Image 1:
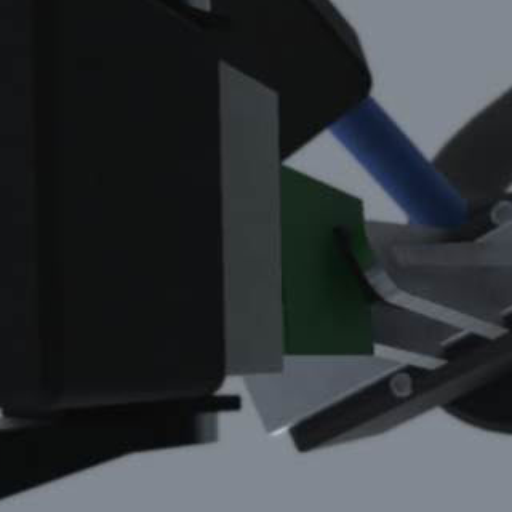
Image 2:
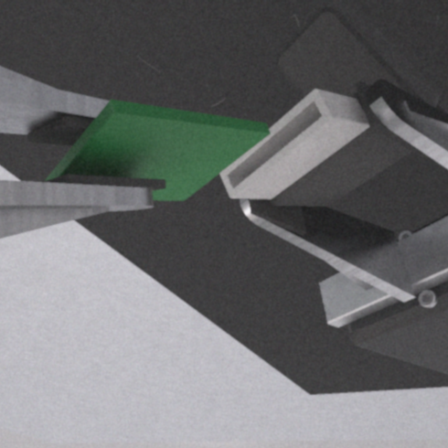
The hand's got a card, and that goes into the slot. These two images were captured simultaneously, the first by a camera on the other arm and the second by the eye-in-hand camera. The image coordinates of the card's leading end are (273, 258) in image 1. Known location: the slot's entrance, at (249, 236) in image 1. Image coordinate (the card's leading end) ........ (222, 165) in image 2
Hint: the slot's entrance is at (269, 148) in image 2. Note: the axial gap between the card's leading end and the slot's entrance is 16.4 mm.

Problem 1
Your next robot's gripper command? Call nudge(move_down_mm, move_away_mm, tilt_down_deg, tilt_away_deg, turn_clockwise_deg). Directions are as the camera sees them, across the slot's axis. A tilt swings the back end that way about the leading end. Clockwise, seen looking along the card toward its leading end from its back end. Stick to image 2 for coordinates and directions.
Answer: nudge(-4.2, 2.9, 0, 0, -3)
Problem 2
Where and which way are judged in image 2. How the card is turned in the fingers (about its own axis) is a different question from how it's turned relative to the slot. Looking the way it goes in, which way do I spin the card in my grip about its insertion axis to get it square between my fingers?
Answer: Clockwise
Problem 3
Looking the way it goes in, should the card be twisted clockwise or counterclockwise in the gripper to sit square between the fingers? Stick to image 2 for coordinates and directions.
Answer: It should be twisted clockwise in the gripper.
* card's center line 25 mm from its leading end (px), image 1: (346, 274)
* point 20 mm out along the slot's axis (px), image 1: (323, 254)
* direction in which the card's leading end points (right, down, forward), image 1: [-0.50, 0.01, -0.87]
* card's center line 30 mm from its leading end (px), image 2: (82, 155)
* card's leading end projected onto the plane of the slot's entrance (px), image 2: (278, 169)
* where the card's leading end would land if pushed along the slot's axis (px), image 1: (207, 244)
